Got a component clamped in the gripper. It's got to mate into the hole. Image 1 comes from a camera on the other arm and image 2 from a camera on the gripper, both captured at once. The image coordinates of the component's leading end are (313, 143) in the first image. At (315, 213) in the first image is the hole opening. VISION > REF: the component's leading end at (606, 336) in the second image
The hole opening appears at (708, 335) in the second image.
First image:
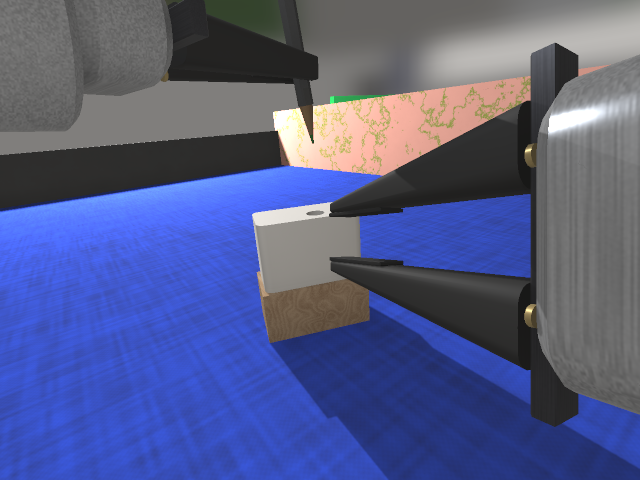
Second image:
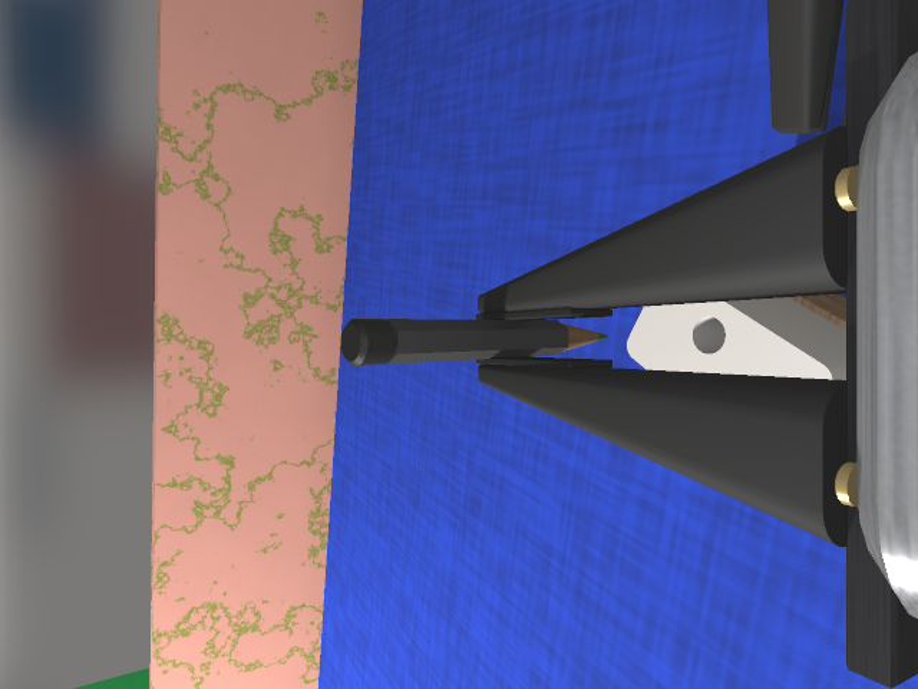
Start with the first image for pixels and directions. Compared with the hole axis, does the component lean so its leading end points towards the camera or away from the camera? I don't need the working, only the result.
away

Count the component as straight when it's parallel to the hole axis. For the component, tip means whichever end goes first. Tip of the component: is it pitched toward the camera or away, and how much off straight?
Away, 6°

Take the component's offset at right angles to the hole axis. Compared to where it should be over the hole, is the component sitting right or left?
right

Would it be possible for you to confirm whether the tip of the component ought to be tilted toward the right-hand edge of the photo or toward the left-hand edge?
It ought to be tilted toward the left-hand edge.

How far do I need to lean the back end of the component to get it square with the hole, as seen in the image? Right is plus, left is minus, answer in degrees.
6°

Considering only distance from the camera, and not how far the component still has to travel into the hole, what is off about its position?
It is too far from the camera

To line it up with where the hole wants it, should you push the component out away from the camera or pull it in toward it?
Pull in
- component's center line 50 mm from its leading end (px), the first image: (297, 56)
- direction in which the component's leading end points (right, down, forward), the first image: [0.18, 0.89, 0.42]
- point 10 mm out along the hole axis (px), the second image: (689, 335)
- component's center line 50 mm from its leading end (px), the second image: (486, 339)
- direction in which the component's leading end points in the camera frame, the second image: [0.75, -0.02, 0.66]
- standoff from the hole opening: 45 mm
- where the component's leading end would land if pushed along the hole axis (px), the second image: (700, 335)
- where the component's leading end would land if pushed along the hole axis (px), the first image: (318, 211)

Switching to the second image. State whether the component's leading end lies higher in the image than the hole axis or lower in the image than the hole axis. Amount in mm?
0 mm

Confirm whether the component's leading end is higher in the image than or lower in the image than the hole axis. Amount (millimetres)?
0 mm
